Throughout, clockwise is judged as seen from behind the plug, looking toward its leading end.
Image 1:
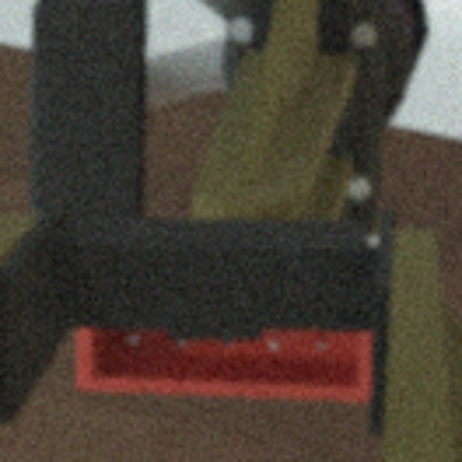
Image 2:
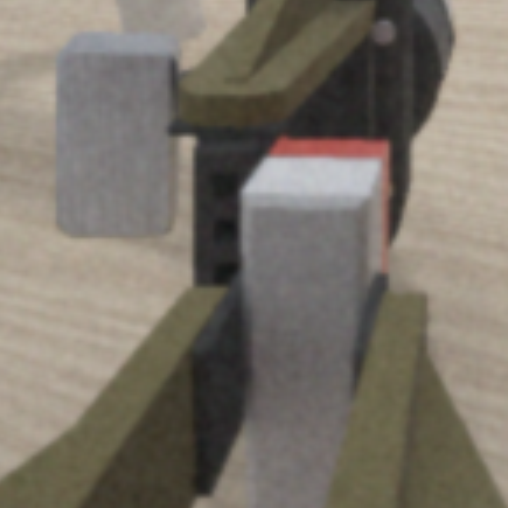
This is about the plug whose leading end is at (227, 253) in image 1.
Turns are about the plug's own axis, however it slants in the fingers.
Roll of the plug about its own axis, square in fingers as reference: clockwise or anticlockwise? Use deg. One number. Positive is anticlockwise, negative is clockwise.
0.4
